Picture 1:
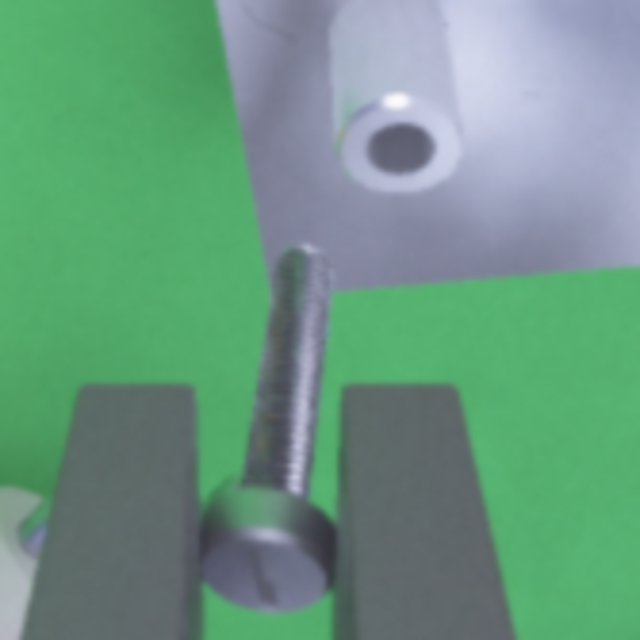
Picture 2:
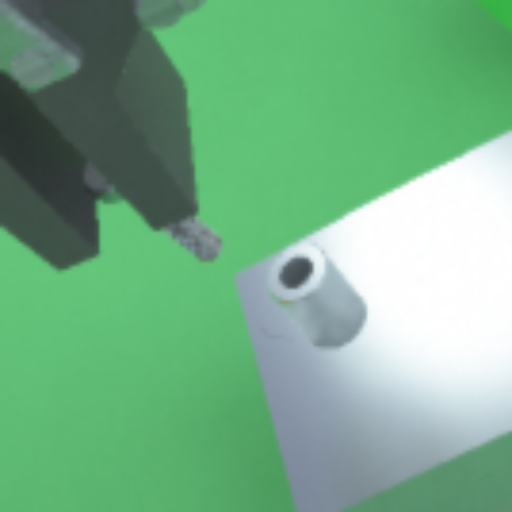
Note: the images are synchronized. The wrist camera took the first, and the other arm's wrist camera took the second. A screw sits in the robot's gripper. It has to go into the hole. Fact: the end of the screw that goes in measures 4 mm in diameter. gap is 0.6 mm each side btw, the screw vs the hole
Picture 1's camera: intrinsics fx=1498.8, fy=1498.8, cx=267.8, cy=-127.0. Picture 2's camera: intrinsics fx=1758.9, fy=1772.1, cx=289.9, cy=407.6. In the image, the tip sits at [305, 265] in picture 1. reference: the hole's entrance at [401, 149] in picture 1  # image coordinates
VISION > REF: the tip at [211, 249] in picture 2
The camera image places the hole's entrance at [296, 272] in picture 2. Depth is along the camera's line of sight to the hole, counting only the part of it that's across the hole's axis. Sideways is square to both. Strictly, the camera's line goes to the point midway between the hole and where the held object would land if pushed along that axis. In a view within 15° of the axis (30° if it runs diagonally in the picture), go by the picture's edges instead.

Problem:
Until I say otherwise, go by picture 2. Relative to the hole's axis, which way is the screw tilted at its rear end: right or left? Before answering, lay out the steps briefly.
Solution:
Tip at [211, 249]
10 mm back along its center line: [165, 212]
If it were straight, that would be at [173, 208]
The difference has a component of 9.2 px left
At about 7.94 px/mm, that's 9.2 / 7.94 = 1.2 mm
Its rear end leans asin(1.2 / 10) = 7° that way, so its tip points right
=> left

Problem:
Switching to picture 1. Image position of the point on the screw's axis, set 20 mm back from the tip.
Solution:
[268, 543]

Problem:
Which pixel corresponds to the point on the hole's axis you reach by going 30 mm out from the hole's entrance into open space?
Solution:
[441, 528]

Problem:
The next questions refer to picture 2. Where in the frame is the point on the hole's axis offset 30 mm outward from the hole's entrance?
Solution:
[186, 145]

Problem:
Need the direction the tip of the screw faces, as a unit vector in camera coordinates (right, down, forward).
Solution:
[0.55, 0.39, 0.74]

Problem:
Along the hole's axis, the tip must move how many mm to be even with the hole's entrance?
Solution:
10.9 mm

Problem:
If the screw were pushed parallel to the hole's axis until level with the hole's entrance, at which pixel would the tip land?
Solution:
[249, 290]

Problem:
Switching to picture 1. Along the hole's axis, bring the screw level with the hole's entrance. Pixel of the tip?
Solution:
[302, 150]
